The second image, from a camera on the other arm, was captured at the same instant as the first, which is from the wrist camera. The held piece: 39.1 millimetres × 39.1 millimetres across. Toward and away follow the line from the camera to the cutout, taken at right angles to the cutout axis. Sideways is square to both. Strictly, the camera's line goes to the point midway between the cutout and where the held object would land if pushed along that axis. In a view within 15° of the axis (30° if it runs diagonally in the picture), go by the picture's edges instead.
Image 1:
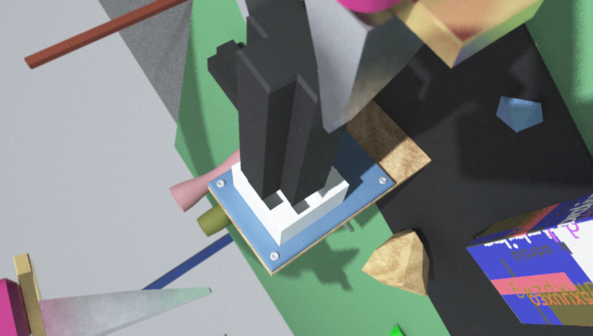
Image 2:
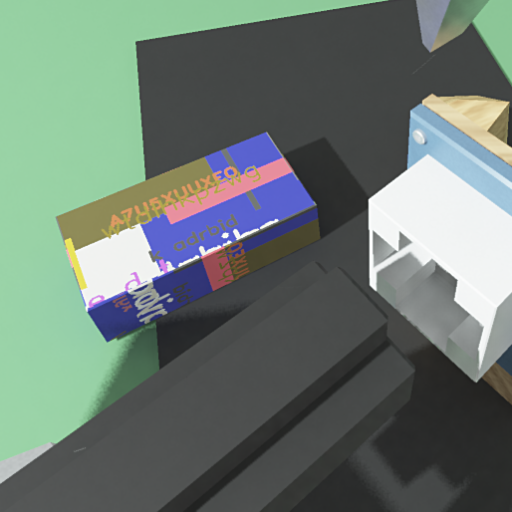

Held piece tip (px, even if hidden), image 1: (285, 166)
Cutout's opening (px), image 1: (290, 175)
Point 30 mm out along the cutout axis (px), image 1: (293, 146)
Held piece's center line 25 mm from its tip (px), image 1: (289, 141)
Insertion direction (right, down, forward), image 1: [-0.07, 0.47, 0.88]
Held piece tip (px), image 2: (364, 326)
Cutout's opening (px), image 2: (423, 294)
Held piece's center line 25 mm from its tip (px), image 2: (285, 390)
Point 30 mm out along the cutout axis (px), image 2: (343, 368)
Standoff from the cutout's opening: 20.5 mm
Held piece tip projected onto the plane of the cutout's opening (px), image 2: (418, 277)
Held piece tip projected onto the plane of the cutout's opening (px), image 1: (283, 184)

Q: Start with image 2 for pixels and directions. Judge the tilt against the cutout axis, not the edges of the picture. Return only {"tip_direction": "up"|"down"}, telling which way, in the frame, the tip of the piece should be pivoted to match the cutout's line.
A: {"tip_direction": "up"}

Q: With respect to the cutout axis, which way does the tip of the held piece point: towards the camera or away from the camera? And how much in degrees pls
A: 1° towards

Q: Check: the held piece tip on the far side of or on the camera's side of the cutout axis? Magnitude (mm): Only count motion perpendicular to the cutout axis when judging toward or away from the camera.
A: 5.3 mm to the camera's side

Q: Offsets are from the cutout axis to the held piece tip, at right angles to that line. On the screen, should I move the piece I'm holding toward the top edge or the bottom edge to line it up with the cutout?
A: bottom

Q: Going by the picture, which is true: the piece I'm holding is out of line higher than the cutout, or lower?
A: higher

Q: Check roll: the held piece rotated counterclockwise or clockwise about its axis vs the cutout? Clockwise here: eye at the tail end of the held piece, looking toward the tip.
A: Clockwise

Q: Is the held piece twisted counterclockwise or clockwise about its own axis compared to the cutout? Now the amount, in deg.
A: 2° clockwise
